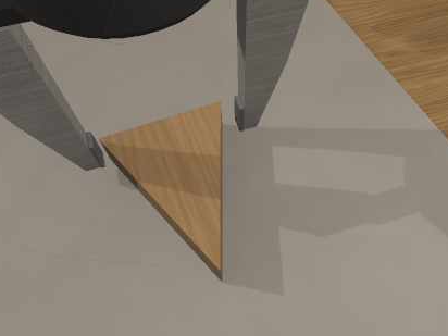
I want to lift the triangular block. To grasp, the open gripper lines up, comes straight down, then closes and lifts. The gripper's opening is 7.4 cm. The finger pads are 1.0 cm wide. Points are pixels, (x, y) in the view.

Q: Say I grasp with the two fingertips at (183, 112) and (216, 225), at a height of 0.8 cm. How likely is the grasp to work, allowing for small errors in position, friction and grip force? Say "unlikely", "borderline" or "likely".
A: unlikely
